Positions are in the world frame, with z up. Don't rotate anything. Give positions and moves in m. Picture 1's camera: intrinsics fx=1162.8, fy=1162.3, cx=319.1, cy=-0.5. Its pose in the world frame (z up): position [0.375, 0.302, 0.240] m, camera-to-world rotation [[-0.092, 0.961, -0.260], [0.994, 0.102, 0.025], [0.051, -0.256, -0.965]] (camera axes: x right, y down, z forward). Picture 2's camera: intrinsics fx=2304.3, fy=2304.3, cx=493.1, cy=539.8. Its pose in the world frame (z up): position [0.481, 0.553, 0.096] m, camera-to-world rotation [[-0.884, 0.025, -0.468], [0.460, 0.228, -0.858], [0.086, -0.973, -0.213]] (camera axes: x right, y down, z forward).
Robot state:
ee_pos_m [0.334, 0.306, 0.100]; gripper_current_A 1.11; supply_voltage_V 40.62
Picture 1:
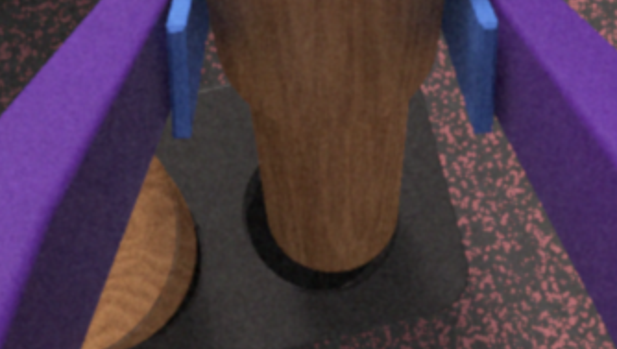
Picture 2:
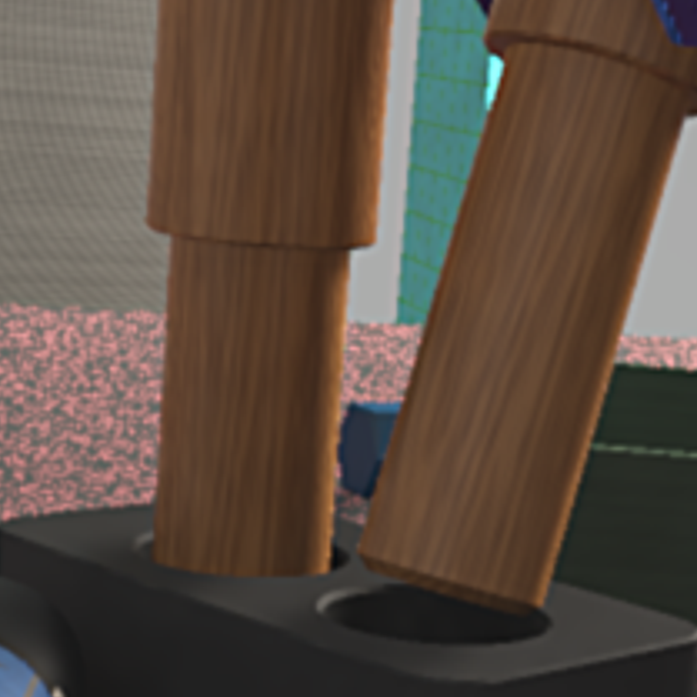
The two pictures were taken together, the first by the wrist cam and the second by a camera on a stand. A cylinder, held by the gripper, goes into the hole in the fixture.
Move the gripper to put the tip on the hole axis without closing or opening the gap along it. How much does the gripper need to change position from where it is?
[0.000, -0.002, 0.000]
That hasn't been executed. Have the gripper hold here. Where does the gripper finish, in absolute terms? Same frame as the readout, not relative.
[0.334, 0.306, 0.100]
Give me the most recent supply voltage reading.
40.62 V
